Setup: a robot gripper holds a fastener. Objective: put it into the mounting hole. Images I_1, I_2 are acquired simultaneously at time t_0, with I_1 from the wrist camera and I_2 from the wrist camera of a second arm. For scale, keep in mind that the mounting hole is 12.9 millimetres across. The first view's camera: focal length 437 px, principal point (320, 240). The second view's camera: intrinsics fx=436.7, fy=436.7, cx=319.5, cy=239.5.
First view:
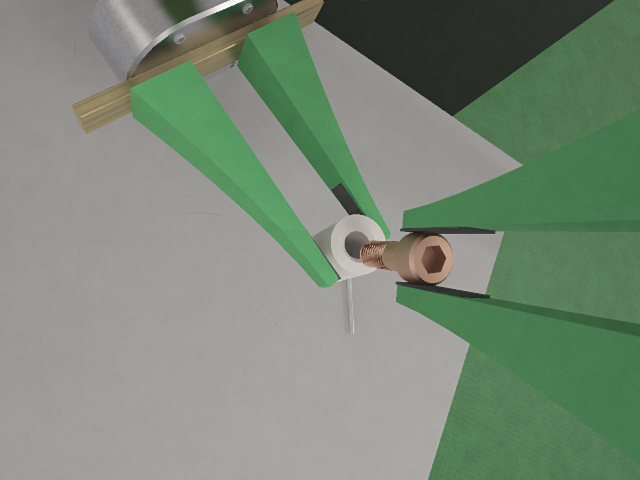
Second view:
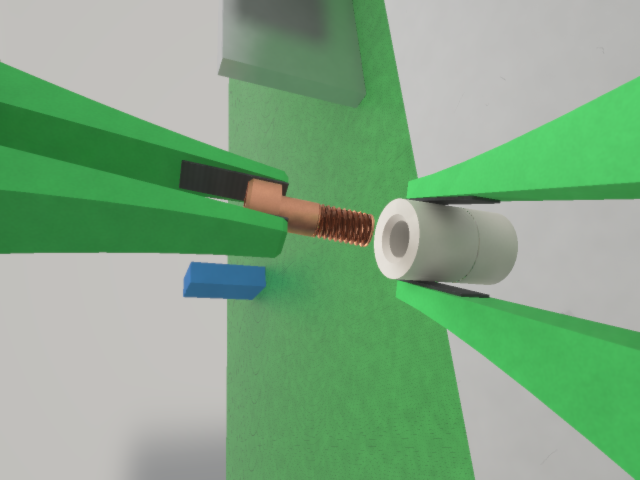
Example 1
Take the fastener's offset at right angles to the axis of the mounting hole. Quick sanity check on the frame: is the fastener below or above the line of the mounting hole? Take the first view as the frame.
Below
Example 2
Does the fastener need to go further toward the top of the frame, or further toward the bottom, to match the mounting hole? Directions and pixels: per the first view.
Further toward the top
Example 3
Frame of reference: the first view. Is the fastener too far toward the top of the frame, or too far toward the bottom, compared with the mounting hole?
Too far toward the bottom
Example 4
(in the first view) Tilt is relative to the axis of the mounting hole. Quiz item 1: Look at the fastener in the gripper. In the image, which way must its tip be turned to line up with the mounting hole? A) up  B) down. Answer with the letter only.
B
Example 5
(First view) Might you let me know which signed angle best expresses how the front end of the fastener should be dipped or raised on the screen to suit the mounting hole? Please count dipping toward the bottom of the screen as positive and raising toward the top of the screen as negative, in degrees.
+12°
